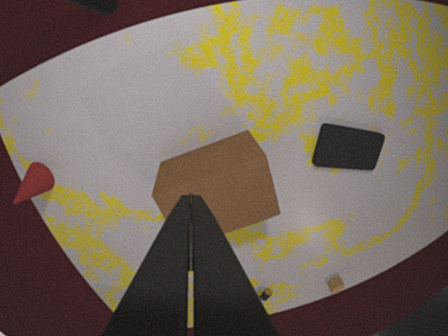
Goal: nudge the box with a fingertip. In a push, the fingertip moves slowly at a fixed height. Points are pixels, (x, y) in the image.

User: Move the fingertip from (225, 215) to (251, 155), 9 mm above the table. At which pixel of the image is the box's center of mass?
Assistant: (216, 186)

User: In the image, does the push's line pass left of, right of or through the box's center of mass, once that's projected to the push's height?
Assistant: Right of it

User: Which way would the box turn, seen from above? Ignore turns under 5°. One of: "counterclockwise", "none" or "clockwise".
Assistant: counterclockwise
